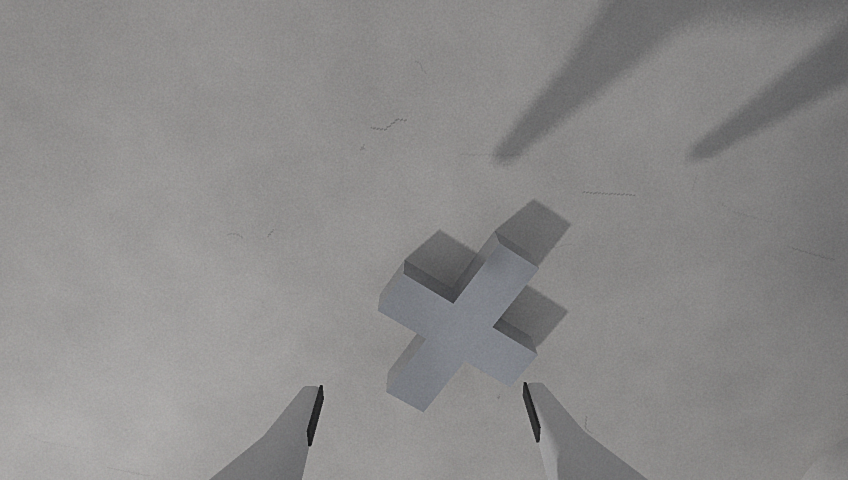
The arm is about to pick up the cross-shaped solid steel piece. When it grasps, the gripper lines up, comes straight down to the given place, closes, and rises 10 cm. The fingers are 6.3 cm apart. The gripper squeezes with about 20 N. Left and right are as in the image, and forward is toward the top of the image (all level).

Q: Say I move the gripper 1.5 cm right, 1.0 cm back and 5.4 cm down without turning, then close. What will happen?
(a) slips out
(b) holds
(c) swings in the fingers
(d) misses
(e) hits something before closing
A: b
